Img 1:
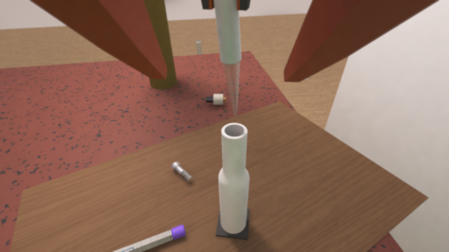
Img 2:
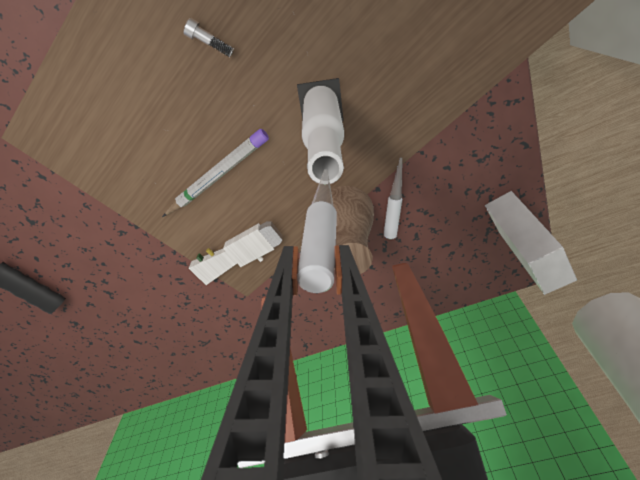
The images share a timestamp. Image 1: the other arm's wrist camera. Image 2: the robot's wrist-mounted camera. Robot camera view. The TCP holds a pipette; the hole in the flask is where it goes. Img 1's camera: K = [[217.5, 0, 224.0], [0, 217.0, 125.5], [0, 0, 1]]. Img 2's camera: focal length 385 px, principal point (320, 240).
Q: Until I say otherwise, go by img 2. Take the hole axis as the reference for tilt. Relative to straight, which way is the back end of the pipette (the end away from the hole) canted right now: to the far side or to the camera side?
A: Far side

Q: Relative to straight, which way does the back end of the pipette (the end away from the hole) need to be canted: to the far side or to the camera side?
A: Camera side

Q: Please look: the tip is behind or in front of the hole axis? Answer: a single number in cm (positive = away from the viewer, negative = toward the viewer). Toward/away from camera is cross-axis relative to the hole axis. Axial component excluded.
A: -0.4

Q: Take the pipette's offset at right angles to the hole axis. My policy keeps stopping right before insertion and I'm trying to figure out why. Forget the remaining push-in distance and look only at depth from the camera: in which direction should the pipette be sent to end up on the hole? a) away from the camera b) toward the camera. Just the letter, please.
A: a
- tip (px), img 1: (235, 114)
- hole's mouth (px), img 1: (234, 130)
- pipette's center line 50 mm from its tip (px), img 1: (229, 40)
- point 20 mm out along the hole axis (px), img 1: (234, 106)
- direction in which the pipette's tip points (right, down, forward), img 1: [0.10, 0.79, 0.61]
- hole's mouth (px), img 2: (325, 168)
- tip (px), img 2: (325, 171)
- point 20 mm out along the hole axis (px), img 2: (326, 185)
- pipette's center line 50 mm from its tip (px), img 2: (320, 229)
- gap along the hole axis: 1.1 cm
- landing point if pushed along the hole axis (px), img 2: (325, 162)
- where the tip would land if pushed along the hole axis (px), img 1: (235, 127)

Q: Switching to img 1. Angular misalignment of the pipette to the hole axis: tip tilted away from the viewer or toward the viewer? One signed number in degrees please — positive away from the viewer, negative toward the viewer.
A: 0.9
